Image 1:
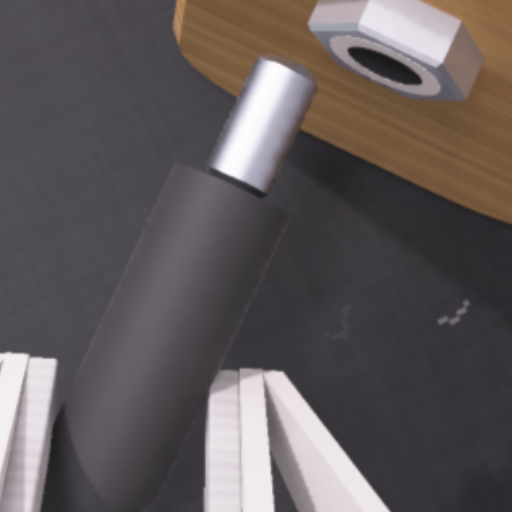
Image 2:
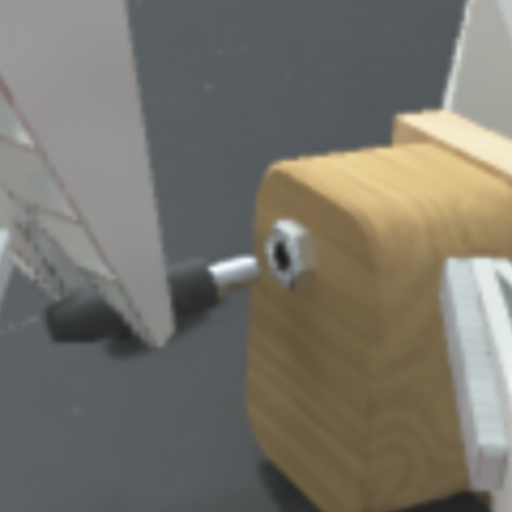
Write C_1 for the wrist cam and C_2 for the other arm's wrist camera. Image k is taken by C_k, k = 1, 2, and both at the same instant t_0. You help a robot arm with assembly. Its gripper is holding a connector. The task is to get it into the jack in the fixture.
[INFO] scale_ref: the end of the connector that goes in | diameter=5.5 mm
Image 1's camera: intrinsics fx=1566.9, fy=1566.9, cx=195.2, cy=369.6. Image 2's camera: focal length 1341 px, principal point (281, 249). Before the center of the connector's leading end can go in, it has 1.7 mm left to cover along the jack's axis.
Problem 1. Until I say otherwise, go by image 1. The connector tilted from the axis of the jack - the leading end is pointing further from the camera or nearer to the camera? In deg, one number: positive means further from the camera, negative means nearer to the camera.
-5
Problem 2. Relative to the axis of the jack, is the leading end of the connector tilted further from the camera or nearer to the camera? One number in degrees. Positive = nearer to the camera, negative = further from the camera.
5
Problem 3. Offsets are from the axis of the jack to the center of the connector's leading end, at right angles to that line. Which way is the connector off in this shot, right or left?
It's off to the left.
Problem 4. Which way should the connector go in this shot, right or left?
It should go right.
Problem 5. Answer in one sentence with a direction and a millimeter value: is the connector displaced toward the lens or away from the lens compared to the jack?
It is displaced 5 mm away from the lens.
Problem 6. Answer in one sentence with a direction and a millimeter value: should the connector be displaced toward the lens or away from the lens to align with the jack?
It should be displaced 5 mm toward the lens.
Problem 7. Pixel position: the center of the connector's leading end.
(291, 64)
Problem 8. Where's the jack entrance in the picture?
(384, 66)
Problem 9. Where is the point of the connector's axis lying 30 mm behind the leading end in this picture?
(131, 406)
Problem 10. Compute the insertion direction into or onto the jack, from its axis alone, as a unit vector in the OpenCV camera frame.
[0.42, -0.90, 0.05]
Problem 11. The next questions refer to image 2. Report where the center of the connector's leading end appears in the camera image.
(255, 269)
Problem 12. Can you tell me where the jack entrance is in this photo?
(281, 257)
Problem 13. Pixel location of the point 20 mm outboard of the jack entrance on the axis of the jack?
(186, 273)
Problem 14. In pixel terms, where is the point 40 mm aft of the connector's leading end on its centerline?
(61, 322)
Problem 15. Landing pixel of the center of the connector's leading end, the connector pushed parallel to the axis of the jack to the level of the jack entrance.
(263, 268)
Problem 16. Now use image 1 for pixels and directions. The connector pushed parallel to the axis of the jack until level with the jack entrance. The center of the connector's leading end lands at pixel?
(300, 45)
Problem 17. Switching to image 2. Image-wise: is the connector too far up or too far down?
Too far down
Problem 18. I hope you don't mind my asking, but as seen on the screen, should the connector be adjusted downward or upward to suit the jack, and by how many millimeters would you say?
Upward, 2 mm
